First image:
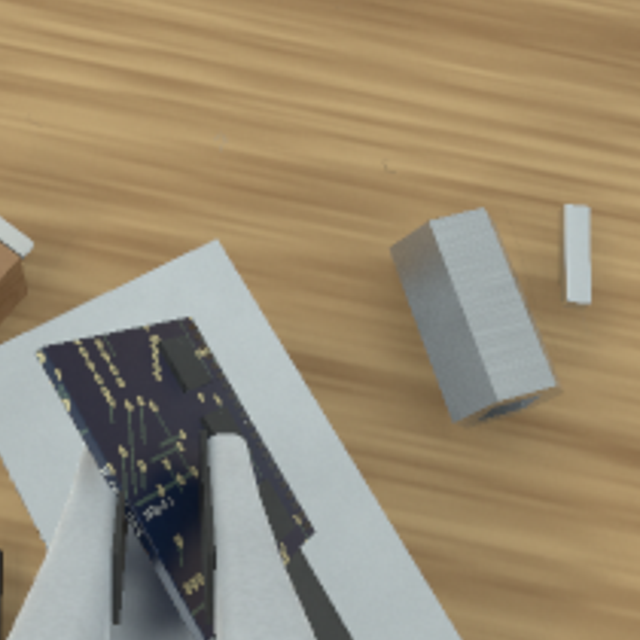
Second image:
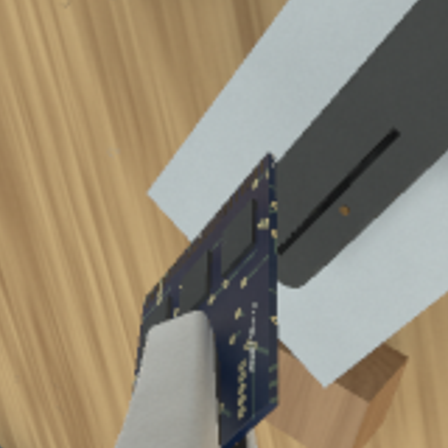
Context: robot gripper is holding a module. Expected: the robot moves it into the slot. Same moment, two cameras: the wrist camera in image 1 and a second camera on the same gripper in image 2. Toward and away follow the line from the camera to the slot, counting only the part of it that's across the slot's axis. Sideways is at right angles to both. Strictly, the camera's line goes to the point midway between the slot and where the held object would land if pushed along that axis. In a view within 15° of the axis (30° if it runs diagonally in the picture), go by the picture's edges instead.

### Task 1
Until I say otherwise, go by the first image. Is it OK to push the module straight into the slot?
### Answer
No. Tilt the module's rear end 24.3° right and 23.0° toward the top of the picture, pivoting on its leading end. Move the module 7.9 mm left and 6.3 mm toward the bottom of the picture. Then push it straight in.
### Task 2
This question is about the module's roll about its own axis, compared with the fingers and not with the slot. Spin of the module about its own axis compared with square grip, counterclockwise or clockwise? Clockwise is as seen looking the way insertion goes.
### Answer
counterclockwise
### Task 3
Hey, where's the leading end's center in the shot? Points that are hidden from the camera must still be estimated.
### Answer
(249, 424)
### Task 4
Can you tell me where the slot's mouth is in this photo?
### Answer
(194, 494)
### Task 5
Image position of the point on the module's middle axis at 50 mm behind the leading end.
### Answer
(134, 486)
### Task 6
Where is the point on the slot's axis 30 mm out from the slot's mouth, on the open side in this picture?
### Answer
(204, 462)
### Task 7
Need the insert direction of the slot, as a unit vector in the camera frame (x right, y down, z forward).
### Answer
[-0.05, 0.34, 0.94]
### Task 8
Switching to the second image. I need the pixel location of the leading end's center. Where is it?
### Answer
(205, 231)
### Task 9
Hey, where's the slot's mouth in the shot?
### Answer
(332, 196)
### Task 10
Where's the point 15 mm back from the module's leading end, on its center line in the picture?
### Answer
(201, 288)
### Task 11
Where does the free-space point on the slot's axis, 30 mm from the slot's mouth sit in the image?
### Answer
(253, 259)
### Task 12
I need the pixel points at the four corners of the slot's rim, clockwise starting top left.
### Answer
(393, 127), (400, 134), (280, 256), (274, 249)
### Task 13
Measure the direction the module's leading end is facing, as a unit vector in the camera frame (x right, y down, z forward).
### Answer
[0.04, -0.69, 0.73]
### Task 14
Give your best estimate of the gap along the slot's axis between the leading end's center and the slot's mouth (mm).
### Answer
32.6 mm
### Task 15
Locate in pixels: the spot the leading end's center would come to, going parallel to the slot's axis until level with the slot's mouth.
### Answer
(296, 166)
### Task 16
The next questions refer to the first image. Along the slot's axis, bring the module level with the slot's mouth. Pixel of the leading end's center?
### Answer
(232, 464)
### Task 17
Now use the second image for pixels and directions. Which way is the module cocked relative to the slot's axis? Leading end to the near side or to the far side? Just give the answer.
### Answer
far side
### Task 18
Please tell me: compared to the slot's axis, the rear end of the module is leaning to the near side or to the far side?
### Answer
near side
